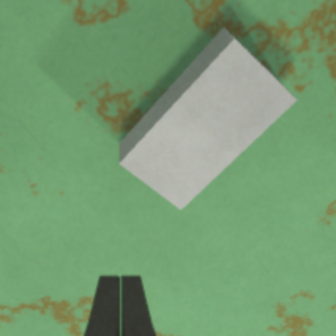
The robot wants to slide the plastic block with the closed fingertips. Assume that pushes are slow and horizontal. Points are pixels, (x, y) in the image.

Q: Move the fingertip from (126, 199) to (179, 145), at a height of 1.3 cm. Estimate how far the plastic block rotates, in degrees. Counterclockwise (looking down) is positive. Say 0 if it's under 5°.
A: 0
